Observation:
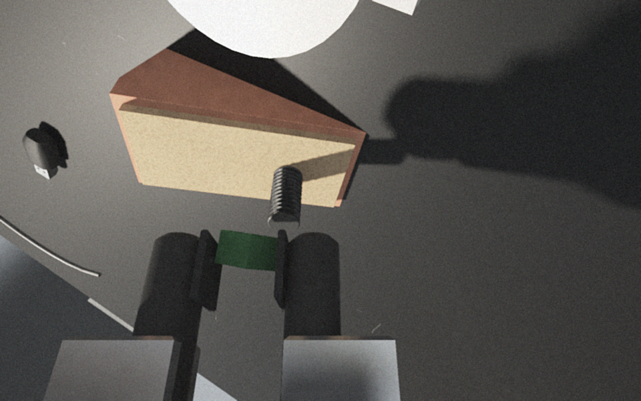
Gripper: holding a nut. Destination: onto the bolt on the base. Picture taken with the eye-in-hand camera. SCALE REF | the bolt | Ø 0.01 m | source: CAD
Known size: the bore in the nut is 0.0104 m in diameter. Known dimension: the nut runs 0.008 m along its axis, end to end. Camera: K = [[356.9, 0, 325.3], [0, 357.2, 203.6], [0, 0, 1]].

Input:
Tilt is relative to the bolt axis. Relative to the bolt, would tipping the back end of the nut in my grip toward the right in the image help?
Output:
Yes

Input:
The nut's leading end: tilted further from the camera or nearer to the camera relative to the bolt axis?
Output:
nearer

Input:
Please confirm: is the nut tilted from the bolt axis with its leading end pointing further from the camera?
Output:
no

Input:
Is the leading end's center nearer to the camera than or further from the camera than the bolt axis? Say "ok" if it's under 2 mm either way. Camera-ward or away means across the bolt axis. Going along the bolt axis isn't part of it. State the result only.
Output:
nearer

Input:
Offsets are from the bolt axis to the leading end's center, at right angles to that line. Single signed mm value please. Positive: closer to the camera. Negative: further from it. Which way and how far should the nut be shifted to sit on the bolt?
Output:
-5.2

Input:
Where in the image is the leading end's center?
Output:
(253,234)

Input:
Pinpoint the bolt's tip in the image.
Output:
(283,223)

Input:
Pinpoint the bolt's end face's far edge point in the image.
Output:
(282,232)

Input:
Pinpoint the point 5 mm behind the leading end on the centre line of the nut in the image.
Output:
(249,252)

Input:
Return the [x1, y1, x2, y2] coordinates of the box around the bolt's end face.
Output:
[267, 214, 299, 232]

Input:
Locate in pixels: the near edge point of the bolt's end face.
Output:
(285,214)

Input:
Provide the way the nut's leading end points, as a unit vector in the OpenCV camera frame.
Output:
[0.15, -0.98, 0.11]

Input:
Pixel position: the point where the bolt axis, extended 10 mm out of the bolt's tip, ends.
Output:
(280,253)

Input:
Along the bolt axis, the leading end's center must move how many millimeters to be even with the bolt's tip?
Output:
8.0 mm

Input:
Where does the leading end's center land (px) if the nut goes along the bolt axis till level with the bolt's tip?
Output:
(256,210)

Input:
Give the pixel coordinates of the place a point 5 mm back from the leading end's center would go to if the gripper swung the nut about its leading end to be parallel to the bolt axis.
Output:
(250,250)
